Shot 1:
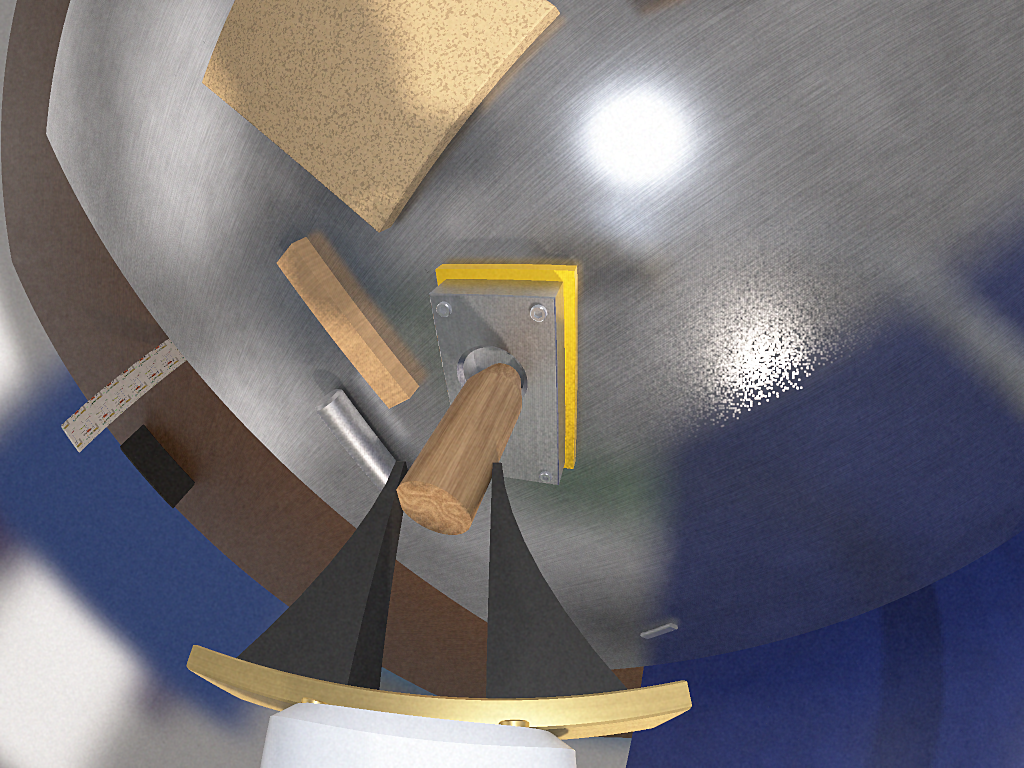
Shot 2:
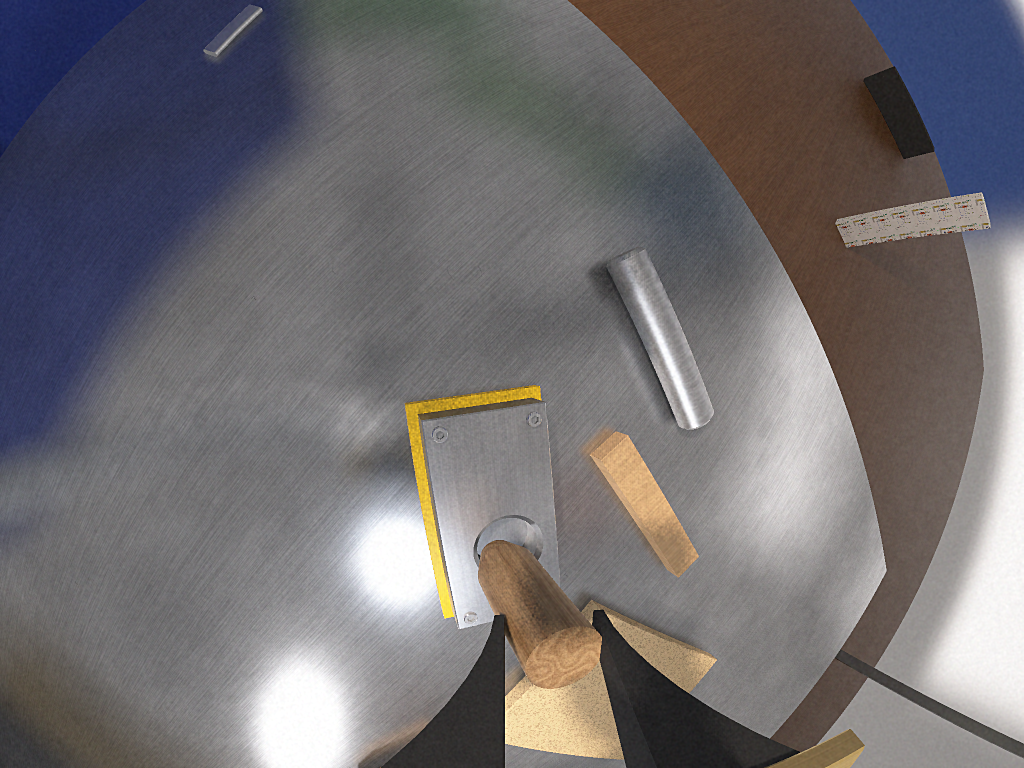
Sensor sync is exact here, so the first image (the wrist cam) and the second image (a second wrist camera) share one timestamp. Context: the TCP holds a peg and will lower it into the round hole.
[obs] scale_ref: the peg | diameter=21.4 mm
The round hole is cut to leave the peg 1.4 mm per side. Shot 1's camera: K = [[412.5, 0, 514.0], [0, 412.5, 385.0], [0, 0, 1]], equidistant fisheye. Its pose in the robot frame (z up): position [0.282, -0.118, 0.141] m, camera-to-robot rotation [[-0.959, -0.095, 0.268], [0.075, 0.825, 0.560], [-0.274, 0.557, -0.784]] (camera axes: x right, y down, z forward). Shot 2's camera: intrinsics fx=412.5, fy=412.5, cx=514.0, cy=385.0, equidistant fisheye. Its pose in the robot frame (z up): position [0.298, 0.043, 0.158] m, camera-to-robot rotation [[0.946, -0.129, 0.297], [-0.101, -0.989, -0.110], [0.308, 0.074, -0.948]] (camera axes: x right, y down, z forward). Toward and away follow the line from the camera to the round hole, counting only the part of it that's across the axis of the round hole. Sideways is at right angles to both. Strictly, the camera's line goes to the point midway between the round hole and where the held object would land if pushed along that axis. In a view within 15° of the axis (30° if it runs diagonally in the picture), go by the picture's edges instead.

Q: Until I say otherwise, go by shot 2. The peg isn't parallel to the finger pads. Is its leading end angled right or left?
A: Left
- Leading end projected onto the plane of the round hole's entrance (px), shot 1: (504, 376)
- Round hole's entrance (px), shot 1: (491, 378)
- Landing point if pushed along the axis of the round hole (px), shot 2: (496, 553)
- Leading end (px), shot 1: (503, 378)
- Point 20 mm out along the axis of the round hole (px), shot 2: (526, 573)
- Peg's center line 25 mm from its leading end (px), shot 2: (518, 589)
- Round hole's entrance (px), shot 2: (509, 548)
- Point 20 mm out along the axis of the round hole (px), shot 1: (472, 410)
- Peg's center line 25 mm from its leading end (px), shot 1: (479, 421)
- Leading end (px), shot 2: (497, 555)

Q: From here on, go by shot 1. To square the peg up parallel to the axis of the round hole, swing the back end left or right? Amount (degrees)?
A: 0°

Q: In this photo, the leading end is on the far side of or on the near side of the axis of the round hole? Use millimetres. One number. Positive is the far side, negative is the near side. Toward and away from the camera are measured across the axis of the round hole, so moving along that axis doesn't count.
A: -4

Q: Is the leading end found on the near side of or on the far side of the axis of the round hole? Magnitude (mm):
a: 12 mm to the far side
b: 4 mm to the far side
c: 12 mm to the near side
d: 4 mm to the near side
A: d
